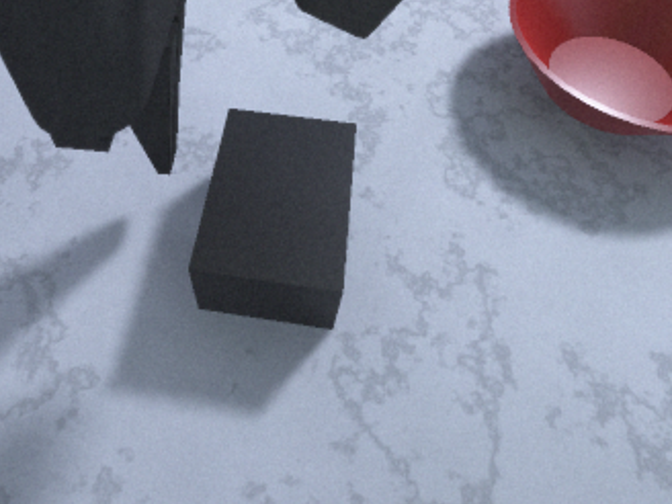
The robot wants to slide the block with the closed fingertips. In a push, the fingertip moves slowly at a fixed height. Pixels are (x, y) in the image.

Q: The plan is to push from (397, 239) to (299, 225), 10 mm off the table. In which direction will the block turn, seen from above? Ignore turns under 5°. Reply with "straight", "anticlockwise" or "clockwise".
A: straight
